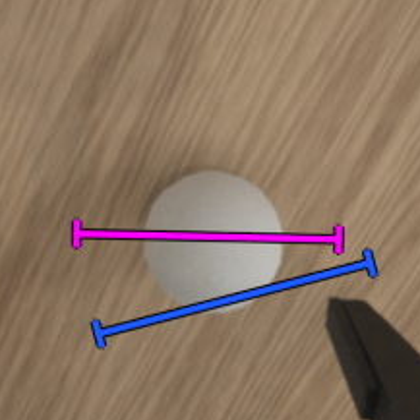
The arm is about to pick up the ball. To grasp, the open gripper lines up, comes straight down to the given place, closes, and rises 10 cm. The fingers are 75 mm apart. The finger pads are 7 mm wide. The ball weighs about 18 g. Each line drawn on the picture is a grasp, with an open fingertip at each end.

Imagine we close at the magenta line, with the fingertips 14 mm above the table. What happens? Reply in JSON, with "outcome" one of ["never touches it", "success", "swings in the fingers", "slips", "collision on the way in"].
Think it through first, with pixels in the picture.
Open fingertips: (76, 233) and (338, 239)
Way in: clear.
The fingers overlap it by 24 mm from their tips.
Width at the pads: 37 mm
Once gripped, the pads press on it head-on.
Weight: about 18 g
Center of mass: (212, 240), 2 mm horizontally from the middle of where it's gripped
The pads can hold that.
Answer: {"outcome": "success"}
